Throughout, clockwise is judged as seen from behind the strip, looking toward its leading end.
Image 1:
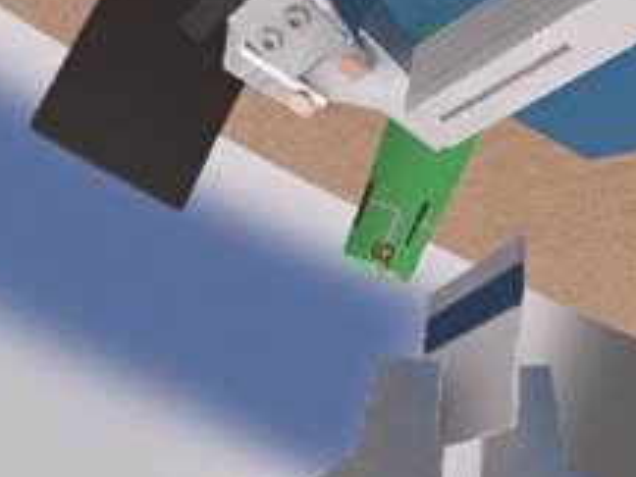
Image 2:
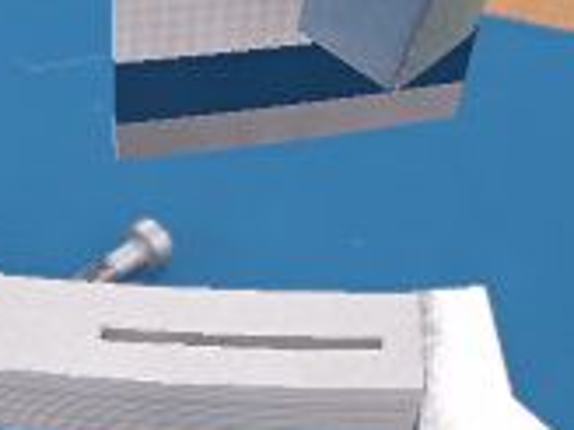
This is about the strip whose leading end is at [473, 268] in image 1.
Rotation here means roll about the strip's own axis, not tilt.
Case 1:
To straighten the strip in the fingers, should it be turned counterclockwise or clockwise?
Counterclockwise
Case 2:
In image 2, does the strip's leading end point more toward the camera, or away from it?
Away
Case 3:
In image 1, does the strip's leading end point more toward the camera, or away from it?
Away
